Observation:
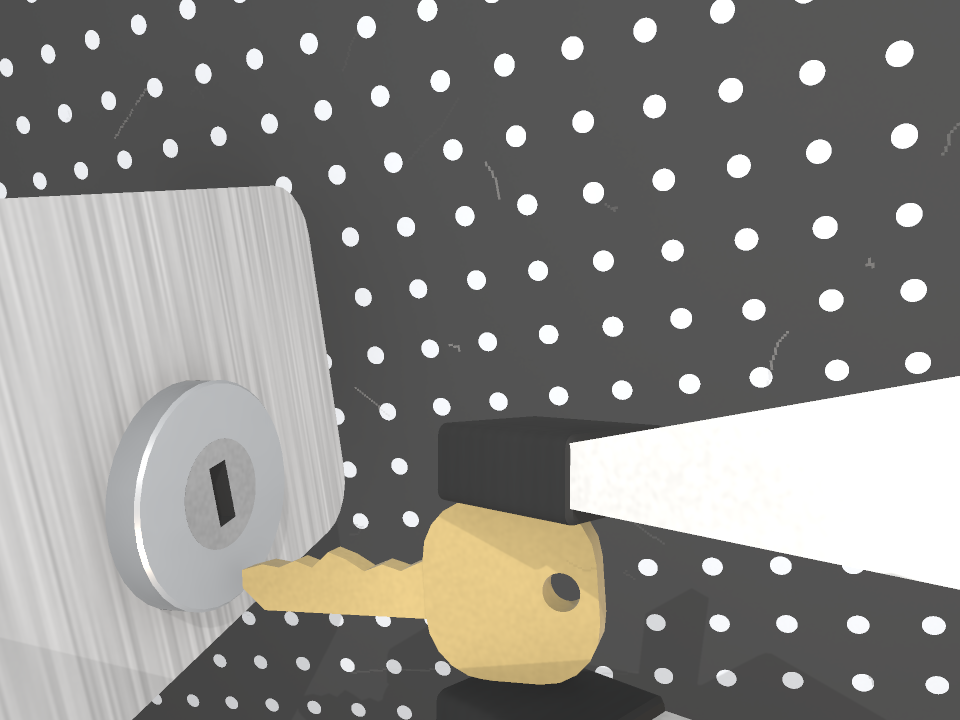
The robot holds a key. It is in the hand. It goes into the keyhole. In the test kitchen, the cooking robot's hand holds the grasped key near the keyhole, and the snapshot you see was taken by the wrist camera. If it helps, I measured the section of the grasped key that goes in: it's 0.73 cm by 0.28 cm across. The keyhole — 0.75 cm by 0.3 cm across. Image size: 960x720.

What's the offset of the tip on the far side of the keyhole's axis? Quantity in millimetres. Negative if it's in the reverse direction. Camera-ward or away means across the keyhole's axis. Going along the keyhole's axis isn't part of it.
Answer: +5.3
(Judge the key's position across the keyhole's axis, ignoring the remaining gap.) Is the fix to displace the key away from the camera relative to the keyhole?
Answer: No
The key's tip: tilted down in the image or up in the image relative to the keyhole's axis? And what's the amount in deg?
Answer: down, 2°
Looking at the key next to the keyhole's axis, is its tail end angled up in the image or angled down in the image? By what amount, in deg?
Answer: up, 2°
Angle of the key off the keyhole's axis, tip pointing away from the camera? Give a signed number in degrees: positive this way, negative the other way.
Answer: +2
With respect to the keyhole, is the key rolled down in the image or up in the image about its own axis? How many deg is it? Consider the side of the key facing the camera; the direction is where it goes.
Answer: up, 15°
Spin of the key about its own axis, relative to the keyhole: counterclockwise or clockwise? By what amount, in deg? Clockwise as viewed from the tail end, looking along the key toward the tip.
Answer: clockwise, 15°
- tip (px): (249, 575)
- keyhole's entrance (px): (222, 493)
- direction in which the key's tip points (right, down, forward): [-0.94, 0.07, 0.33]
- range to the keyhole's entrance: 9.5 cm
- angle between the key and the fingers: 26°
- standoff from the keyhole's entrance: 1.7 mm
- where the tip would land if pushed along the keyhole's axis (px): (238, 574)
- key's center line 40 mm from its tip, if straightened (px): (570, 600)
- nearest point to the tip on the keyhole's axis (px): (234, 493)
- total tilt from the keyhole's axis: 3°
